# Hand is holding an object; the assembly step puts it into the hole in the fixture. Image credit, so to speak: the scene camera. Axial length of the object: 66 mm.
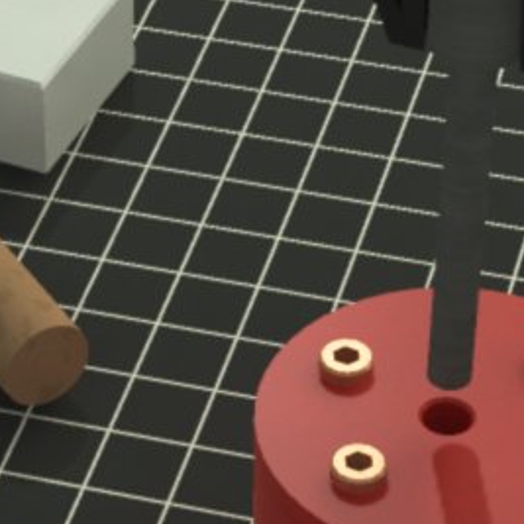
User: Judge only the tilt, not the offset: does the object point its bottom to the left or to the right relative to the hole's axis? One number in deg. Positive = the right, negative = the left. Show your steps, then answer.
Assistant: Bottom at [449, 379]
30 mm back along its center line: [467, 154]
If it were straight, that would be at [464, 154]
The difference has a component of 3.0 px to the right
At about 9.95 px/mm, that's 3.0 / 9.95 = 0.3 mm
Its rear end leans asin(0.3 / 30) = 1° that way, so its bottom points to the left
So: -1
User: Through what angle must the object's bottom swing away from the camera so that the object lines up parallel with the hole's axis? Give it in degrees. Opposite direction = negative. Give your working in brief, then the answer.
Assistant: Bottom at [449, 379]
30 mm back along its center line: [467, 154]
If it were straight, that would be at [464, 154]
The difference has a component of 0.2 px further from the camera
At about 5.94 px/mm, that's 0.2 / 5.94 = 0.0 mm
Its rear end leans asin(0.0 / 30) = 0° that way
So: 0
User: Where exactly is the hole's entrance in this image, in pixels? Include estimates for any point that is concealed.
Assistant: [447, 416]
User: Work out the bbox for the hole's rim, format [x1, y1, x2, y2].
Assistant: [422, 399, 472, 432]
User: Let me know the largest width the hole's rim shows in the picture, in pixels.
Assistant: 50 px
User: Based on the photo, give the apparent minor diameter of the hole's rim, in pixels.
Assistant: 33 px
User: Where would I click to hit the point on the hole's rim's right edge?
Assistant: [472, 417]
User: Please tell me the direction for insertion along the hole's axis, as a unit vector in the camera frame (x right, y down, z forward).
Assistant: [0.00, 0.77, 0.64]
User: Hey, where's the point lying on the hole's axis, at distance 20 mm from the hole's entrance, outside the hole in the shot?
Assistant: [456, 272]
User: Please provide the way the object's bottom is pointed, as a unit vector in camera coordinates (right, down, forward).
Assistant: [-0.01, 0.77, 0.64]
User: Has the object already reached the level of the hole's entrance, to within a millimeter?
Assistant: no
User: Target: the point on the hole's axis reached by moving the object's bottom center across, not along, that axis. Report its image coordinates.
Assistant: [449, 379]
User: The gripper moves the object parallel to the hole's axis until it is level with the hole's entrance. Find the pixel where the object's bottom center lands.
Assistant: [446, 415]
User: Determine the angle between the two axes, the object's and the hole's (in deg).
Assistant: 1°
